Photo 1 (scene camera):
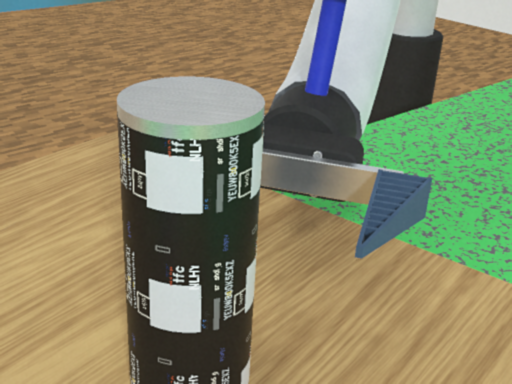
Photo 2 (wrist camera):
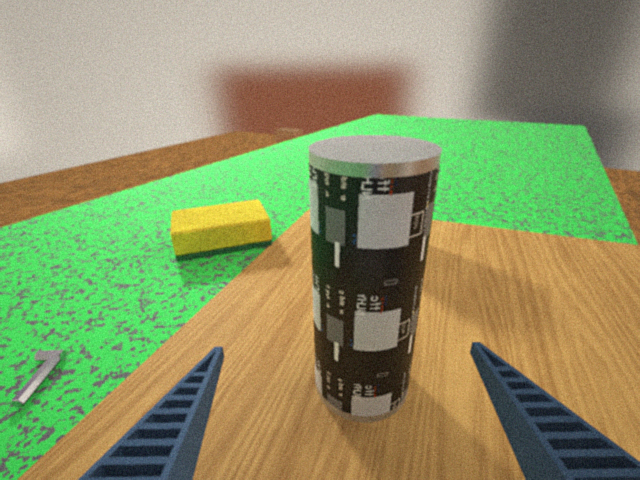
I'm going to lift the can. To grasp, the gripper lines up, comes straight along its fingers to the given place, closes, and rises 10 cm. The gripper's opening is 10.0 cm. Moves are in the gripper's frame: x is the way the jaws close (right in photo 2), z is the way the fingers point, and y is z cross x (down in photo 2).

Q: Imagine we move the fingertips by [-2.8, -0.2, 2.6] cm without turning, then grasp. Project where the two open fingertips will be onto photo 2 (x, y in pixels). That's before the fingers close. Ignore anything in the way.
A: [177, 309] and [390, 306]

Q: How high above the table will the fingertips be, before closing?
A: 6.3 cm

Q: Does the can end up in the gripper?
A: No

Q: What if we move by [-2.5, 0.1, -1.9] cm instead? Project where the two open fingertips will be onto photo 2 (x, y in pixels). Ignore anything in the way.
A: [142, 394] and [422, 389]

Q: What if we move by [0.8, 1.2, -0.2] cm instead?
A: [246, 376] and [487, 372]

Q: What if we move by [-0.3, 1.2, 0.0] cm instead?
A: [219, 373] and [457, 369]

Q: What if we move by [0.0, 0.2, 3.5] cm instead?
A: [241, 303] and [443, 299]
